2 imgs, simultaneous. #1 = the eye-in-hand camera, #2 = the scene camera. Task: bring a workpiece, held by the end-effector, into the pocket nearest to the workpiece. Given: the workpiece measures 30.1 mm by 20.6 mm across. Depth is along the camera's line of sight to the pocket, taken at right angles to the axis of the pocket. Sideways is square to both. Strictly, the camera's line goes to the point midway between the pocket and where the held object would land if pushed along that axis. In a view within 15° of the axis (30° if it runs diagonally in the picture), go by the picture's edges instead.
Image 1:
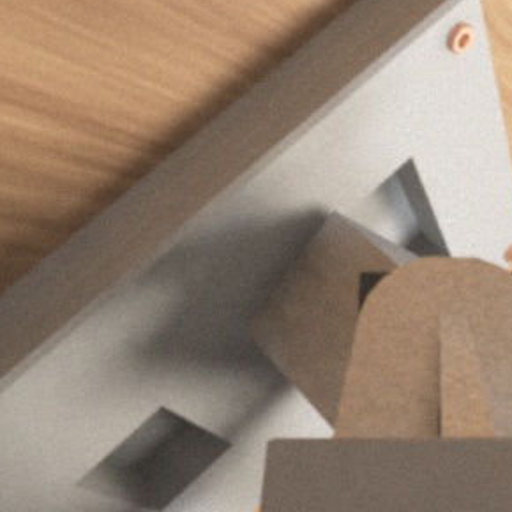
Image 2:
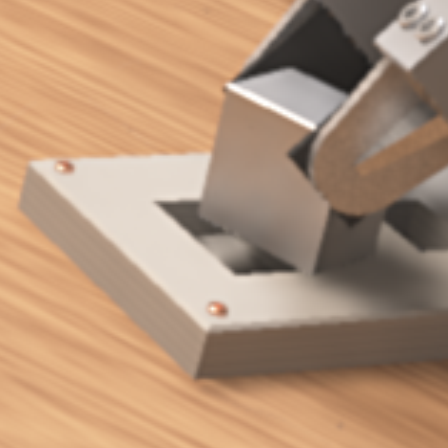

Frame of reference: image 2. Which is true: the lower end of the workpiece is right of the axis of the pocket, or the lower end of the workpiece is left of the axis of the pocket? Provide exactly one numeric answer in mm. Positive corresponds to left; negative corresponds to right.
-9.1
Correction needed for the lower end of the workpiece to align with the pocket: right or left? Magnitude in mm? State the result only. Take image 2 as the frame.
left, 9.1 mm
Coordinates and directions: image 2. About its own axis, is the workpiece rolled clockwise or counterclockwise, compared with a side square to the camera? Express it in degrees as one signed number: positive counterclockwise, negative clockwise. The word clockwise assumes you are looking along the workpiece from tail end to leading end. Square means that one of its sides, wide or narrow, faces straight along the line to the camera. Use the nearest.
-33
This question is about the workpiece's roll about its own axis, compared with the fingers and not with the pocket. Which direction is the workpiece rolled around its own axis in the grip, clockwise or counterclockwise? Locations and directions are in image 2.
counterclockwise
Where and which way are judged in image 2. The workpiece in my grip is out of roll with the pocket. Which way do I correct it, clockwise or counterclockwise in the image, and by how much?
Clockwise, by 18°.
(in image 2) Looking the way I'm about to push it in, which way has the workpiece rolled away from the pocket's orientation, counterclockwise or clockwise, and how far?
Counterclockwise, 18°.
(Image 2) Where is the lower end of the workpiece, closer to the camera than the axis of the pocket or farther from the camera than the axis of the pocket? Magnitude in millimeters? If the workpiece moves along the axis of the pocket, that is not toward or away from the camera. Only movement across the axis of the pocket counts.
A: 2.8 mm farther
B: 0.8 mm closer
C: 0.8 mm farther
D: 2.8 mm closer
A
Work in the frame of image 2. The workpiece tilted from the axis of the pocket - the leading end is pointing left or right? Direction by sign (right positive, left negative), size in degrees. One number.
2
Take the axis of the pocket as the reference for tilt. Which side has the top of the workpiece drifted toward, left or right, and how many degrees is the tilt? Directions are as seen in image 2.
Left, 2°
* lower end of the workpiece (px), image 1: [343, 289]
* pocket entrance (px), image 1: [385, 257]
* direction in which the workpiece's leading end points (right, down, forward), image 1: [-0.66, -0.56, 0.50]
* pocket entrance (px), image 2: [238, 235]
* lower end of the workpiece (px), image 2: [284, 235]
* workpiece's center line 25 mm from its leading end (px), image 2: [312, 122]
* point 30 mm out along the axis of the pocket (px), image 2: [276, 101]
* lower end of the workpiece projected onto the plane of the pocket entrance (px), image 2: [283, 242]
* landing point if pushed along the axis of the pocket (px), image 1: [338, 284]
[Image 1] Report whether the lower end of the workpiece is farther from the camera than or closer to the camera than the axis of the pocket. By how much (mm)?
closer, 4.7 mm
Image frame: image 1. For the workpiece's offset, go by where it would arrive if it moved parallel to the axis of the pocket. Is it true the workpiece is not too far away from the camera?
Yes
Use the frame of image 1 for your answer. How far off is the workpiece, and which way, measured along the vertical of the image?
8.2 mm toward the bottom
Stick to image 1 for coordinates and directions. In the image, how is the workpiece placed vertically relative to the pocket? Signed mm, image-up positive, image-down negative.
-8.2 mm
